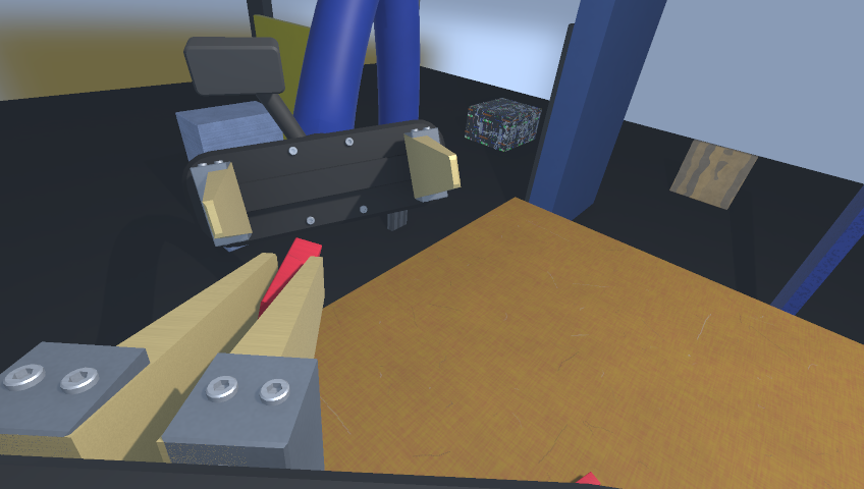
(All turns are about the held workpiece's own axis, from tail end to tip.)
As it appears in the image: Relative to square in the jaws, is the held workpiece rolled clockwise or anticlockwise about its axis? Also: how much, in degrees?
15° clockwise
